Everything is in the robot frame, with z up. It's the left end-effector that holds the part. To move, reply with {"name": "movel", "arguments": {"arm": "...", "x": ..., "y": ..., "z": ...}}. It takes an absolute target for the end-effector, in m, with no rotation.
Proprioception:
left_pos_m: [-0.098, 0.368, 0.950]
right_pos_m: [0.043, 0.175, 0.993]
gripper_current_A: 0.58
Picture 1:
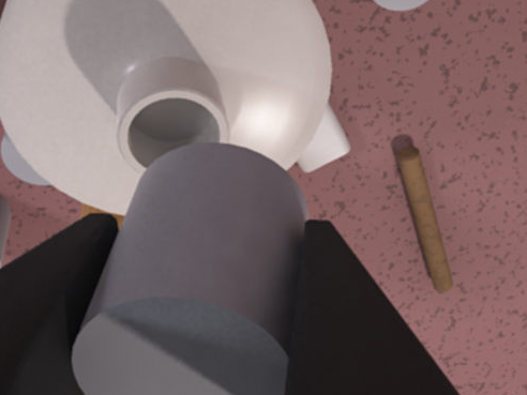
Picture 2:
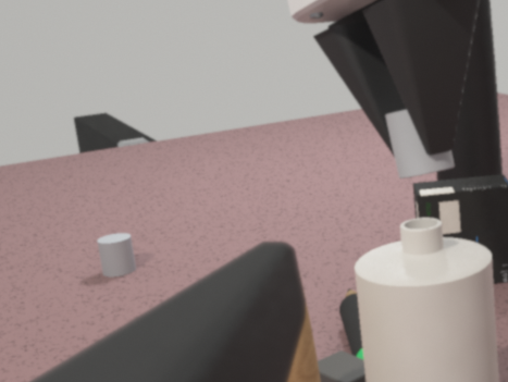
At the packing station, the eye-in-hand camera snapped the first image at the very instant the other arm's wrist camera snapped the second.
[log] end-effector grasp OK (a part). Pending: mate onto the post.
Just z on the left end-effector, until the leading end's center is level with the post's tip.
{"name": "movel", "arguments": {"arm": "left", "x": -0.098, "y": 0.368, "z": 0.930}}
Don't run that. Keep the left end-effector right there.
{"name": "movel", "arguments": {"arm": "left", "x": -0.098, "y": 0.368, "z": 0.950}}
